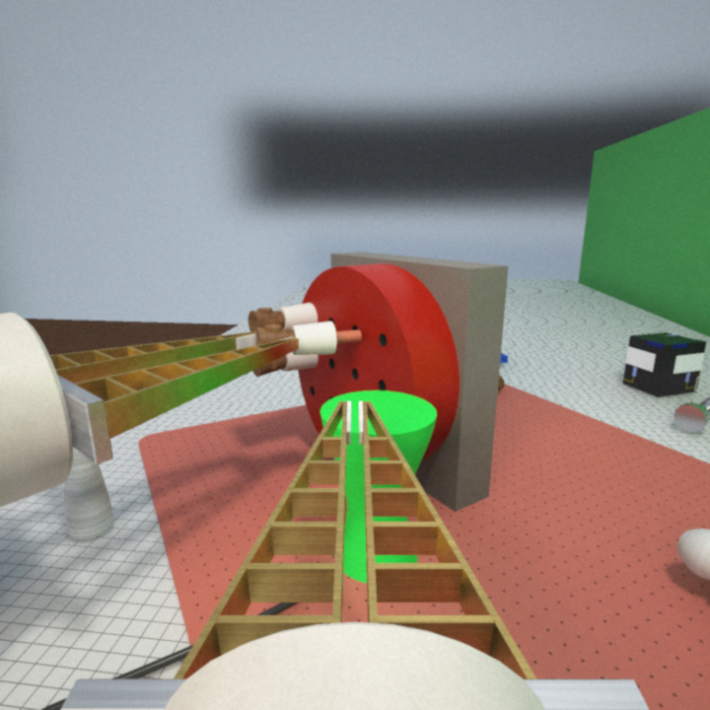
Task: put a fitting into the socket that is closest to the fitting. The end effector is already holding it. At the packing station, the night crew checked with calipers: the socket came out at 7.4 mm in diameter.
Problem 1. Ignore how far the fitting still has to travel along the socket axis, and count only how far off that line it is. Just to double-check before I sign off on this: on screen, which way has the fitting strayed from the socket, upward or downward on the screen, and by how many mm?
Downward, 3.2 mm
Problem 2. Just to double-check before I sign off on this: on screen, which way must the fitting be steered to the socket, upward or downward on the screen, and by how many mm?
Upward, 3.2 mm
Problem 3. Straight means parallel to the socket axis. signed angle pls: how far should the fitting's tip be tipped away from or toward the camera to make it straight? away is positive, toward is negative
+14.5°
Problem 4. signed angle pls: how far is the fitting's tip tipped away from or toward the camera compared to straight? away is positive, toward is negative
-14.5°
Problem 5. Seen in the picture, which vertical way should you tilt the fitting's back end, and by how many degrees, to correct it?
Down, 4.7°
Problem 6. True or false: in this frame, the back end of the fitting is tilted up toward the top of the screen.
True
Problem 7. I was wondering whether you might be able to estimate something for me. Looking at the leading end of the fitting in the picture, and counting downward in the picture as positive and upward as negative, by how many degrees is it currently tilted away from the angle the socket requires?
+4.7°
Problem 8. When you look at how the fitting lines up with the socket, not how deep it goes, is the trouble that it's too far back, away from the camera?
No
